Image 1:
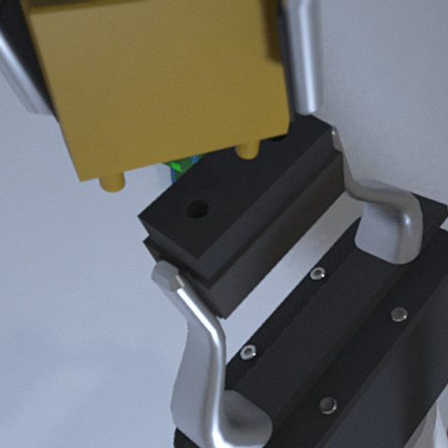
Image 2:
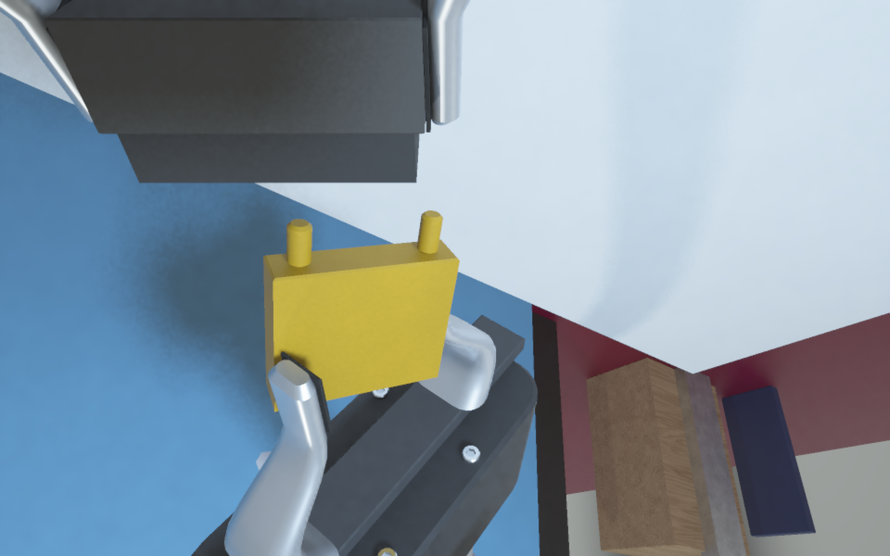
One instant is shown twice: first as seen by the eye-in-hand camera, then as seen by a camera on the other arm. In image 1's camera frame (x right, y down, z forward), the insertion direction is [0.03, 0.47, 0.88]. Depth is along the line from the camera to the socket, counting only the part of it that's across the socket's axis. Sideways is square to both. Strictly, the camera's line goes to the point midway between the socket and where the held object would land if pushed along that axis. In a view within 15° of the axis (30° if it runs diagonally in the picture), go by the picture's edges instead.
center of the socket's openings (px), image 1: (238, 168)
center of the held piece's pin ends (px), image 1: (183, 167)
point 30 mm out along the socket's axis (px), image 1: (201, 48)
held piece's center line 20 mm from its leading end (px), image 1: (180, 83)
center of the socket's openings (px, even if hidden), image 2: (289, 152)
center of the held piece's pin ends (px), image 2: (369, 218)
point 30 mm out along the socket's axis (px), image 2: (318, 286)
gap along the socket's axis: 12.6 mm
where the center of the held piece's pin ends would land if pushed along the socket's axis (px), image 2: (362, 155)
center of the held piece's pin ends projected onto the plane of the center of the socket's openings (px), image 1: (201, 208)

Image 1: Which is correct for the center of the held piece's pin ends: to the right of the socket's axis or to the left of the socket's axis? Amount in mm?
9.8 mm left

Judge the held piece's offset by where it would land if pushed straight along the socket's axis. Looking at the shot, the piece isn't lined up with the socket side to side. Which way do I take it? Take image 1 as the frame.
Right

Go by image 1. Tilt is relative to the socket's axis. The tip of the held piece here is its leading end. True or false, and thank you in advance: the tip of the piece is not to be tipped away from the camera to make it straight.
True

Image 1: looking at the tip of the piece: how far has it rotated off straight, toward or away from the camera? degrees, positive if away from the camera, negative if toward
+6°

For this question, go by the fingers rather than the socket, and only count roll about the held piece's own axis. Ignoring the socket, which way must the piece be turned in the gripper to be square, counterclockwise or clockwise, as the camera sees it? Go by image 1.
It must be turned clockwise in the gripper.

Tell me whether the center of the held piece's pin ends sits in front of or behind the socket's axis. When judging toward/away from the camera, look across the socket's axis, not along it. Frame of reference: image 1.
in front

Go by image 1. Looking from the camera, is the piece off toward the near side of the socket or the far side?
Near side

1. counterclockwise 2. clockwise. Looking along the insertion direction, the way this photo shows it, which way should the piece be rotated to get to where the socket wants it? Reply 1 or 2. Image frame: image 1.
1
